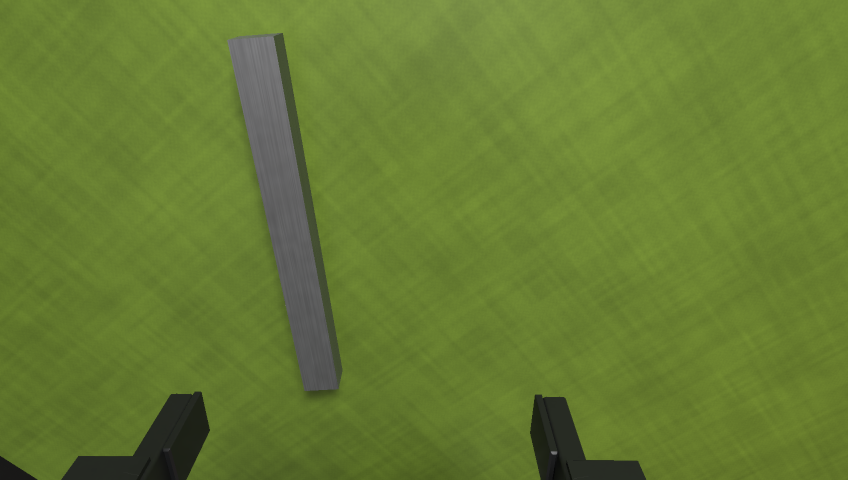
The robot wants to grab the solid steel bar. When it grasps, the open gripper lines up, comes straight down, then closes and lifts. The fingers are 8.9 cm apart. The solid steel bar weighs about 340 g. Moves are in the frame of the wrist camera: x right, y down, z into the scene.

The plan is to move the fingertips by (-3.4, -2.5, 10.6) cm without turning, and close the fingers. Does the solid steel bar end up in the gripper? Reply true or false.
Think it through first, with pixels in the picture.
Open fingertips: (225, 286) and (414, 288)
Their height above the table: 0.9 cm
Way in: clear.
The fingers overlap it by 0.5 cm from their tips.
Width at the pads: 1.9 cm
Once gripped, the pads press on it head-on.
Weight: about 340 g
Center of mass: (295, 234), 2.6 cm horizontally from the middle of where it's gripped
The pads can hold that.
Answer: true
